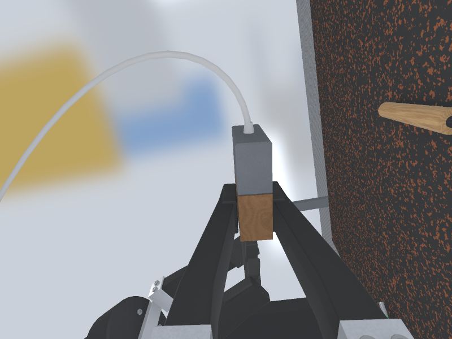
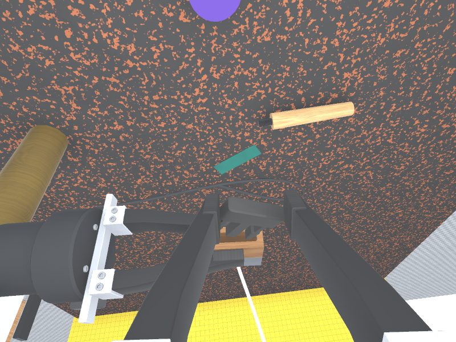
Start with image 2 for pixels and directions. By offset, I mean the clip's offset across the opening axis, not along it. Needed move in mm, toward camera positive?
-1.2 mm

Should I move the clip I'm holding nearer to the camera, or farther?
I should move it farther.

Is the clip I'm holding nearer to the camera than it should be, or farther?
It's nearer than it should be.

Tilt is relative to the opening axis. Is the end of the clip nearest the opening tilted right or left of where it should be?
left

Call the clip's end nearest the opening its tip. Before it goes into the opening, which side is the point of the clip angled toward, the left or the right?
It's angled toward the left.

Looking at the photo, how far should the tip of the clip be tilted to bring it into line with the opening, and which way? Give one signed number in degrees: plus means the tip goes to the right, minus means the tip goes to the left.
27°

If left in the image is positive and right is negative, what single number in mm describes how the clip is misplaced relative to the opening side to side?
+2.1 mm

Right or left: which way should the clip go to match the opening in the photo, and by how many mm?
Right, 2.1 mm

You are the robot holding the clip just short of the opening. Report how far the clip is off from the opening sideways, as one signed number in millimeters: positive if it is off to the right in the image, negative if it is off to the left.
-2.1 mm
